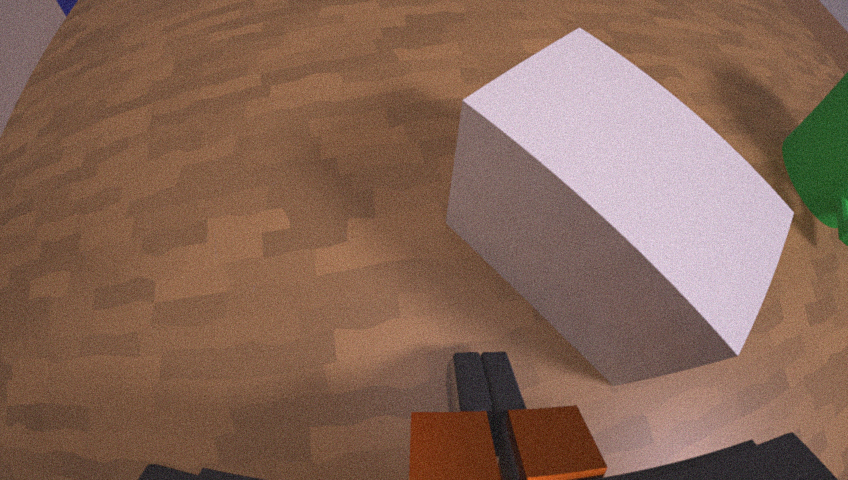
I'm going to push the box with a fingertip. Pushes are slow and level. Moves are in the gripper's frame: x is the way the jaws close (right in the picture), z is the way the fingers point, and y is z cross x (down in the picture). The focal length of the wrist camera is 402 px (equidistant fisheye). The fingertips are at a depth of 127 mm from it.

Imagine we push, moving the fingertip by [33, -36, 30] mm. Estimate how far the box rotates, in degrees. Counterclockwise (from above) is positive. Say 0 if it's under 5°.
-8
